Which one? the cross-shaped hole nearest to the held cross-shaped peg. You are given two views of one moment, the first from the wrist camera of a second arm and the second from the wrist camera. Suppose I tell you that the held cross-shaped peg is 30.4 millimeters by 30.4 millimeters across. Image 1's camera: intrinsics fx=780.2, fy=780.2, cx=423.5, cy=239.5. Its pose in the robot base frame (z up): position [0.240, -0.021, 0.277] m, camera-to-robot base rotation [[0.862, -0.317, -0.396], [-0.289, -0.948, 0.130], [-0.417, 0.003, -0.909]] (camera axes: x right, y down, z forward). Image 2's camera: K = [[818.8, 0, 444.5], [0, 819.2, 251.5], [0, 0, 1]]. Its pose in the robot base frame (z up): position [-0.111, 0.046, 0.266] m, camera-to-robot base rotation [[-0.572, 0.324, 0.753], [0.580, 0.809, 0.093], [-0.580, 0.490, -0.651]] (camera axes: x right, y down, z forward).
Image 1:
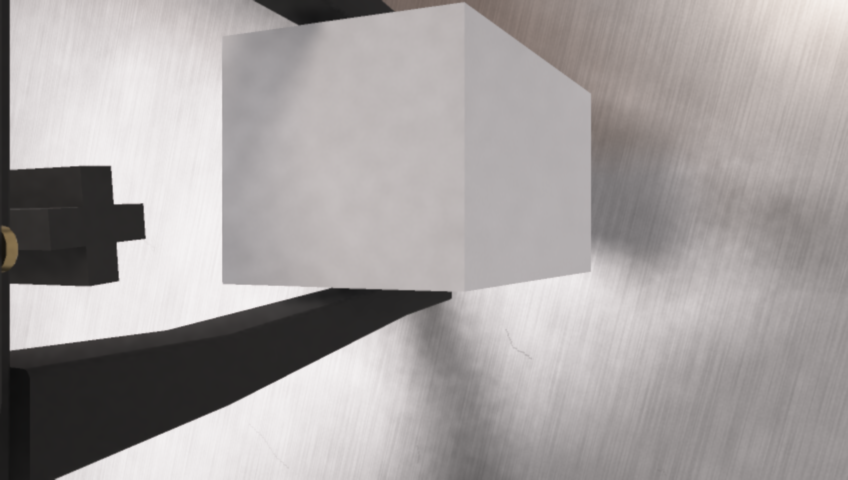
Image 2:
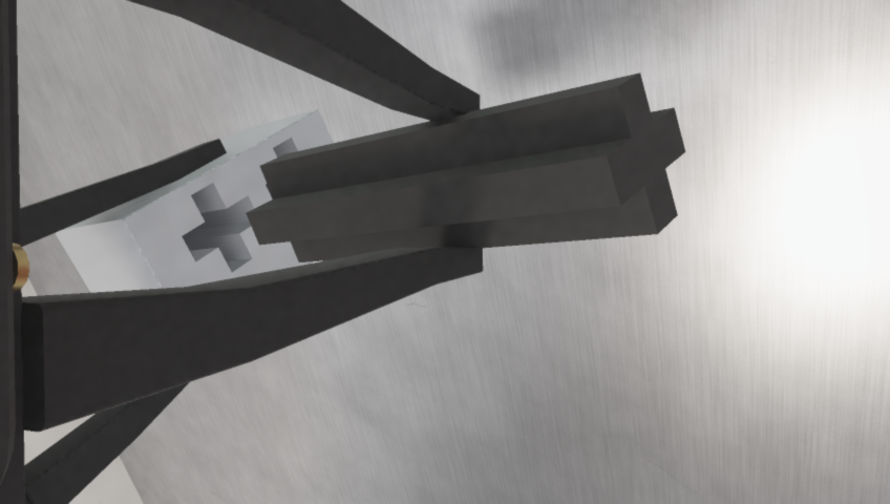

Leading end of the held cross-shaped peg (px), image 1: (100, 225)
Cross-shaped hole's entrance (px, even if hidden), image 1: (306, 195)
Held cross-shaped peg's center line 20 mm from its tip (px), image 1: (46, 225)
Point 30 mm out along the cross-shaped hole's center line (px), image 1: (206, 198)
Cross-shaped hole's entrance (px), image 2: (222, 227)
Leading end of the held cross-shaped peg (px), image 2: (291, 208)
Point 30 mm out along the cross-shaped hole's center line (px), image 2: (273, 220)
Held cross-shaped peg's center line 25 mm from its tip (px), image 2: (347, 200)
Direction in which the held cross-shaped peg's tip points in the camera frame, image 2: [-0.73, 0.06, 0.68]
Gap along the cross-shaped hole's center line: 56 mm
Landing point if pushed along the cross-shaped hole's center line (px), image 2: (191, 224)
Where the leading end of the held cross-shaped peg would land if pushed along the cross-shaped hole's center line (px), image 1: (281, 223)

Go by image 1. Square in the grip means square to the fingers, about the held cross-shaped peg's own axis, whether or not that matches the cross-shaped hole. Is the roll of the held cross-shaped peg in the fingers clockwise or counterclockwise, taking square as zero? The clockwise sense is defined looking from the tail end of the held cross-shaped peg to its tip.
Counterclockwise

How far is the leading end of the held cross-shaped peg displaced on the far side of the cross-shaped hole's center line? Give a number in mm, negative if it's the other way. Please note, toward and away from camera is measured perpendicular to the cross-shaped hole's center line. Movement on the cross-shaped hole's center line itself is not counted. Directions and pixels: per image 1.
-10

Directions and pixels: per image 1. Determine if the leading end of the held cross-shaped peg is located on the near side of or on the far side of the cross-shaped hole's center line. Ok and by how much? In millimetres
Near side, 10 mm

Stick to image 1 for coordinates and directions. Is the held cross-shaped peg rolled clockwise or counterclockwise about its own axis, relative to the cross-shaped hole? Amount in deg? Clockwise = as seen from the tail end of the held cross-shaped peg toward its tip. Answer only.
Clockwise, 5°

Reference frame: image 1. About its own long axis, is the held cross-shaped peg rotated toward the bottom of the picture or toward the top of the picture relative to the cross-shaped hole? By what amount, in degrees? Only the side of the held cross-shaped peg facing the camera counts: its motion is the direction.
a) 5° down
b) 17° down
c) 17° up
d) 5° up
a
